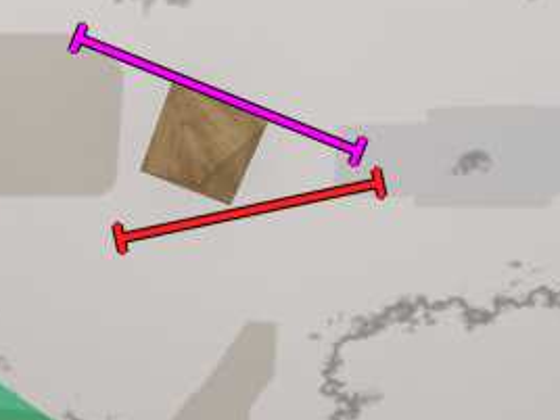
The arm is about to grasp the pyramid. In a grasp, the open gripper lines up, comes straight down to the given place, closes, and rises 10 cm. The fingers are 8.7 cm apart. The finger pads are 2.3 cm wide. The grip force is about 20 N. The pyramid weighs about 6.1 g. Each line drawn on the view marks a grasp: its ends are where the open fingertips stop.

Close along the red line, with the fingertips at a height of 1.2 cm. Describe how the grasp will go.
It slips out as the fingers close.
